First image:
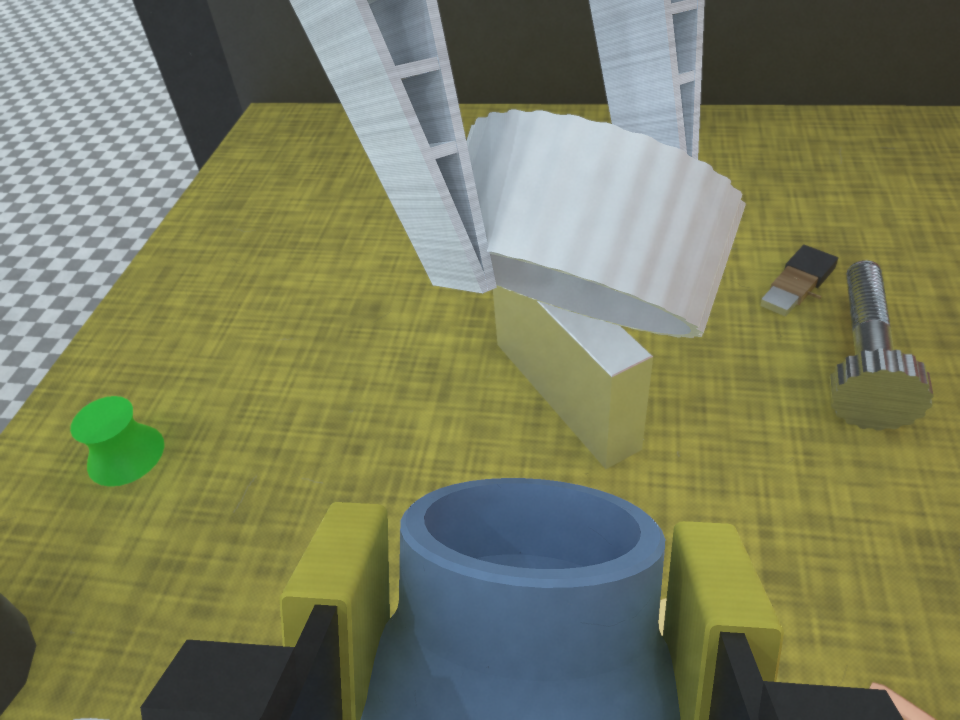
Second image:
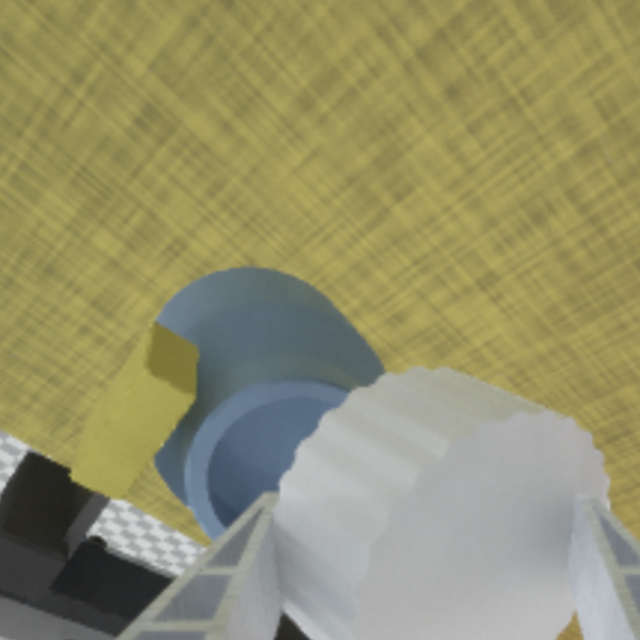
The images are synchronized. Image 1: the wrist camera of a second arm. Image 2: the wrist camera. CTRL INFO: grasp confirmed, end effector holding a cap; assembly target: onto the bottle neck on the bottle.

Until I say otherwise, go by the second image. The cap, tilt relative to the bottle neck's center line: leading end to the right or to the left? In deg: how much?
18° left
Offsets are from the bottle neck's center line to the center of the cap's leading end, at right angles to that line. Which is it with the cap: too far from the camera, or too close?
Too close to the camera, 4.4 mm.
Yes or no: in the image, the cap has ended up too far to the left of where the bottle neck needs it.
No
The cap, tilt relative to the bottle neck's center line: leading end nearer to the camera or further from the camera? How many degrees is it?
7° nearer
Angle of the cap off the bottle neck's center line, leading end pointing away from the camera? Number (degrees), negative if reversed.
-7
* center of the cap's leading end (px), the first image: (563, 293)
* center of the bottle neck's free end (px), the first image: (531, 520)
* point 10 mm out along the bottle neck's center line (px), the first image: (534, 461)
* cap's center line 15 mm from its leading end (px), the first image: (590, 212)
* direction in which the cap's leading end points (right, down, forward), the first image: [-0.32, 0.95, -0.01]
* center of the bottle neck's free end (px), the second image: (298, 480)
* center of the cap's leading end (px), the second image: (405, 514)
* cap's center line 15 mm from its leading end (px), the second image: (465, 554)
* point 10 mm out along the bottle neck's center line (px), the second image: (307, 503)
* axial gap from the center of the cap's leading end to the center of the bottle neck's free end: 36.0 mm
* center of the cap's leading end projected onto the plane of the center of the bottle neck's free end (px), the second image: (355, 432)
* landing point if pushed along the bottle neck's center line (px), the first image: (552, 490)
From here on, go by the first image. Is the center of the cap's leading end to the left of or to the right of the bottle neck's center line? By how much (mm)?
3.4 mm right
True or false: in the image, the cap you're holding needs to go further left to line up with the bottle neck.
True
